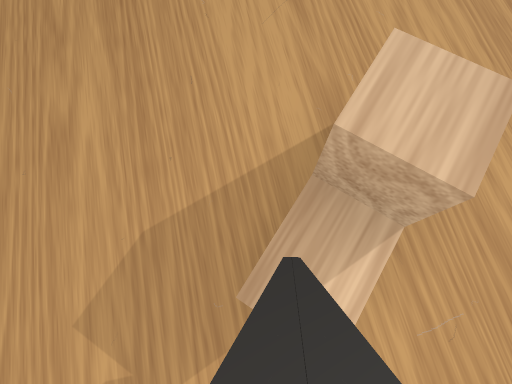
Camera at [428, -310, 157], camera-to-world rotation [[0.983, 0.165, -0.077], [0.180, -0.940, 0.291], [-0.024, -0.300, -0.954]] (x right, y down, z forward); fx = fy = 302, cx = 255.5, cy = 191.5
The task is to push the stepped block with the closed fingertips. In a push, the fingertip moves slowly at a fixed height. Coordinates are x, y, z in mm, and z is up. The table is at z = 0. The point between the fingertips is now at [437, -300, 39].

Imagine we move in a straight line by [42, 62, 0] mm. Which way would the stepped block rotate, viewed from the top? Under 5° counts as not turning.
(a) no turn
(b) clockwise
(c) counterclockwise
a

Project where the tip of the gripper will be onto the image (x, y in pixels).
[410, 136]

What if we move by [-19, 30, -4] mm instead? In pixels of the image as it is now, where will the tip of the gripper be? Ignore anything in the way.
[255, 185]

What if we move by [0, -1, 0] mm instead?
[290, 268]

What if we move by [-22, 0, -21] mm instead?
[237, 259]

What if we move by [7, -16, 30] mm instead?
[319, 324]

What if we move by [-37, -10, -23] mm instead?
[201, 276]
